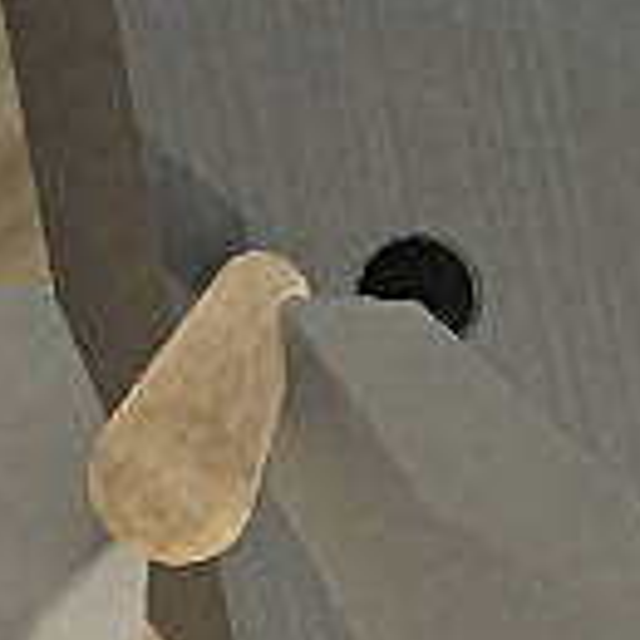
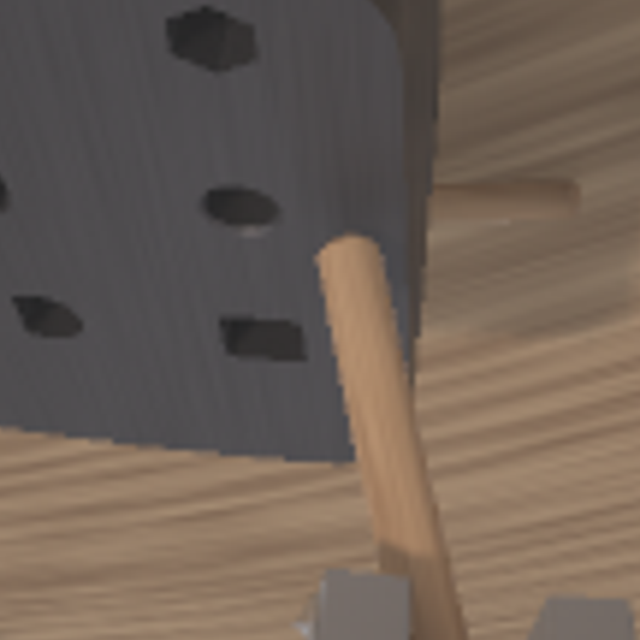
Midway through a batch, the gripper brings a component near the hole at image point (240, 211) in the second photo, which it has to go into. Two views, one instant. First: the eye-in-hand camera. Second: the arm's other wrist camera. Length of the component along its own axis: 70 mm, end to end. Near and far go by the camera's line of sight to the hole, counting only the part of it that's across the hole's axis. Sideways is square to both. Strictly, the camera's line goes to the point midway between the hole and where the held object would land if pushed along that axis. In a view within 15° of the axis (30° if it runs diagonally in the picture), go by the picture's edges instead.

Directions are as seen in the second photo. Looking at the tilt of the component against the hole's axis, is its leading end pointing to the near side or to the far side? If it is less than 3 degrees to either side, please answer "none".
none
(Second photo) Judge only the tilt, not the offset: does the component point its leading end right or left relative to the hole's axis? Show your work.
Leading end at (346, 245)
30 mm back along its center line: (411, 548)
If it were straight, that would be at (309, 546)
The difference has a component of 101.6 px right
At about 12.42 px/mm, that's 101.6 / 12.42 = 8.2 mm
Its back end leans asin(8.2 / 30) = 16° that way, so its leading end points left
=> left
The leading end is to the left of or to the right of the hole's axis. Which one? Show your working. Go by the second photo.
Leading end at (346, 245), hole at (240, 211)
Gap along the axis ≈ 1.9 mm
Pushed straight in, it lands at (348, 228)
Its miss has a component of 110.0 px right
Scale that way ≈ 10.88 px/mm
Offset = 110.0 / 10.88 = 10.1 mm
=> right
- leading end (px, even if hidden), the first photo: (261, 296)
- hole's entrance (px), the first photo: (418, 294)
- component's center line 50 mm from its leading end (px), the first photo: (206, 407)
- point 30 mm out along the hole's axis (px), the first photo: (600, 359)
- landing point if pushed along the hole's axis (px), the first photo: (254, 293)
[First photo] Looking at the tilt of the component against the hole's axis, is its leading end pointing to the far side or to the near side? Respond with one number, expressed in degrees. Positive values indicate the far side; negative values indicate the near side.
15
